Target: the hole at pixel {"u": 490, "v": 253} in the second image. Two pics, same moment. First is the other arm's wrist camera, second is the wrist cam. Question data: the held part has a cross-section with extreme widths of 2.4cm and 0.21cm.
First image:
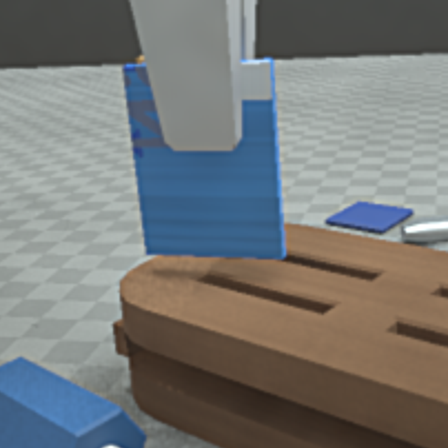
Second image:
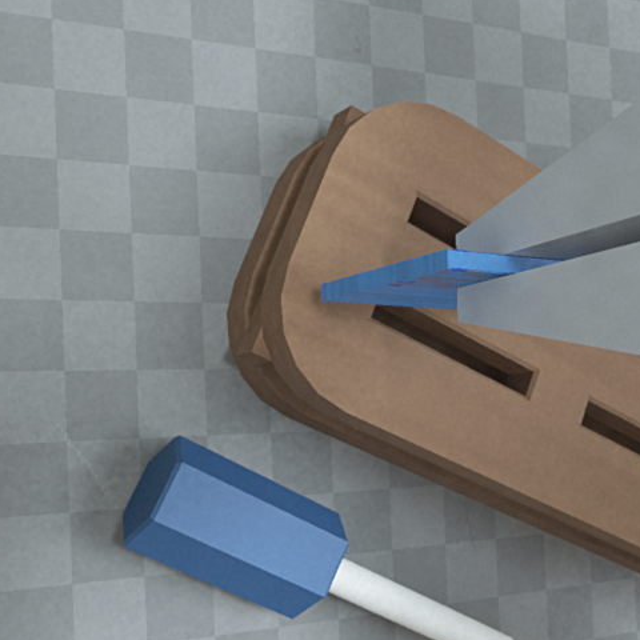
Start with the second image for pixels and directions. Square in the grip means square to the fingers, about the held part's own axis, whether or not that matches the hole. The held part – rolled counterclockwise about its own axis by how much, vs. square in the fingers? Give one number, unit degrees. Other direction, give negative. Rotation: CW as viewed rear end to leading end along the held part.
-1.2
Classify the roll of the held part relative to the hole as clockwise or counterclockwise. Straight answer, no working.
Counterclockwise
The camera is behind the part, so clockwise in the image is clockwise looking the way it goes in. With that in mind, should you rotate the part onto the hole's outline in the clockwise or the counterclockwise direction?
Rotate it in the clockwise direction.
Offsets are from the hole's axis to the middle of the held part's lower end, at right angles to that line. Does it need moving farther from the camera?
Yes.
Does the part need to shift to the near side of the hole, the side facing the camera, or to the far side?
far
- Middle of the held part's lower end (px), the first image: x=214, y=255
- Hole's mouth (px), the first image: x=310, y=260
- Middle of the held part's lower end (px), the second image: x=408, y=298
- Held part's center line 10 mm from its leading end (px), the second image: x=446, y=290
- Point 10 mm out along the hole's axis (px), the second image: x=531, y=241
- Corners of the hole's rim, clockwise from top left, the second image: x=418, y=195, x=566, y=282, x=558, y=306, x=409, y=221
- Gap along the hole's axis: 0.3 cm
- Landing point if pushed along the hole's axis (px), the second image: x=396, y=301
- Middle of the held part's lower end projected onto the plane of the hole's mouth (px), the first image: x=216, y=274
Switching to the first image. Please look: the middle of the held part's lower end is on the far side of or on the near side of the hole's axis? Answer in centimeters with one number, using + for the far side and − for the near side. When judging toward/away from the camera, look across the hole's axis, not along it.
-0.3
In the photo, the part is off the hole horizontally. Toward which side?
The left side
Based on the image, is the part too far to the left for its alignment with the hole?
Yes
